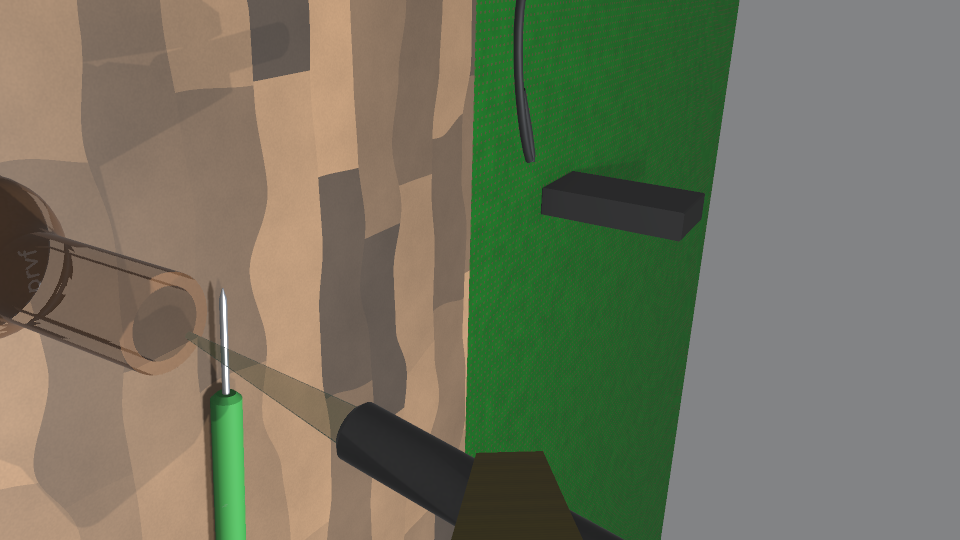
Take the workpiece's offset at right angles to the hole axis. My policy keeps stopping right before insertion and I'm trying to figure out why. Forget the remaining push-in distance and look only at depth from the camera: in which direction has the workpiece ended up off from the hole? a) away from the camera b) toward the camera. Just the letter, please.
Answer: b

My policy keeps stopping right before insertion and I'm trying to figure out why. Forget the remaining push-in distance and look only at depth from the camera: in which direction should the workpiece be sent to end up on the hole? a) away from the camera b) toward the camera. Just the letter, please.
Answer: a

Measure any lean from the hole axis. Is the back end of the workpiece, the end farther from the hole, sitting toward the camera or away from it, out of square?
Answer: Away from it

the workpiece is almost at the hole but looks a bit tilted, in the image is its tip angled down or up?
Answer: its tip is angled up.

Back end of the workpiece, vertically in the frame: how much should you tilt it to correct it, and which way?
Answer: 8.3°, up
